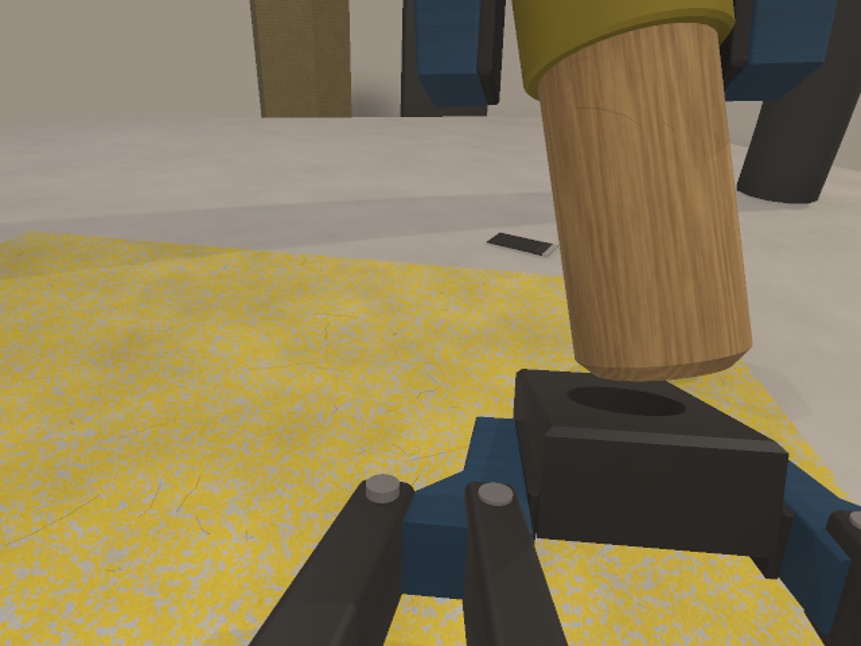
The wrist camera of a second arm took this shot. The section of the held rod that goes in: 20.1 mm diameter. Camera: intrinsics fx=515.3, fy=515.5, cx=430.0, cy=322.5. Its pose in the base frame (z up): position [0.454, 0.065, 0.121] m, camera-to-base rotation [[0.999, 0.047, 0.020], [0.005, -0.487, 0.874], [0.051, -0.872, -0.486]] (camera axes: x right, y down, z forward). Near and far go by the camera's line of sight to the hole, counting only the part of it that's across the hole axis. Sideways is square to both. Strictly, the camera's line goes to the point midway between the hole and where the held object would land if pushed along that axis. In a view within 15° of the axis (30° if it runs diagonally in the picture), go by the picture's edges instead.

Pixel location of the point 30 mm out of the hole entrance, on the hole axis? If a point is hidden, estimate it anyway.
(638, 230)

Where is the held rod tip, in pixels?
(660, 366)

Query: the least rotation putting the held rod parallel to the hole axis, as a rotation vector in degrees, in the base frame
[2, 11, -5]

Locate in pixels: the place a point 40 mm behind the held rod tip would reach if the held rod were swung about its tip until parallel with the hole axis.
(692, 28)

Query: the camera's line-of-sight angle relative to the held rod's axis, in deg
78.8°

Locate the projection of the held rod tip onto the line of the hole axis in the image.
(629, 339)

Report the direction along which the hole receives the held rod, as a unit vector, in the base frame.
[0.00, -0.40, -0.92]

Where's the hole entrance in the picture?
(623, 399)

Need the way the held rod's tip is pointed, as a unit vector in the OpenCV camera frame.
[0.15, 0.99, 0.06]

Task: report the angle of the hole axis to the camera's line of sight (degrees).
77.6°

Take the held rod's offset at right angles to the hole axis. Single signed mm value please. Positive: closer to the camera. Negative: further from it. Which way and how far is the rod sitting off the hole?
27.5

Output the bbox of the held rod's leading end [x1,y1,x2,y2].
[593, 353, 734, 381]

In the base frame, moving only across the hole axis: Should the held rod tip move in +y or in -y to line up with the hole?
+y

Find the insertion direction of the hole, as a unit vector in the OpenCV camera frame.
[-0.05, 0.99, 0.10]

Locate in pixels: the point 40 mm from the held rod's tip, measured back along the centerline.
(618, 37)

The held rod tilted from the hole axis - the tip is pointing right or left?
Right

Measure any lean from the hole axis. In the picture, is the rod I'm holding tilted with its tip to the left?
No

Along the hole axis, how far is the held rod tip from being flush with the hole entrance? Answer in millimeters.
10.9 mm

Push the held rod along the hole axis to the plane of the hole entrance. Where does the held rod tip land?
(652, 450)
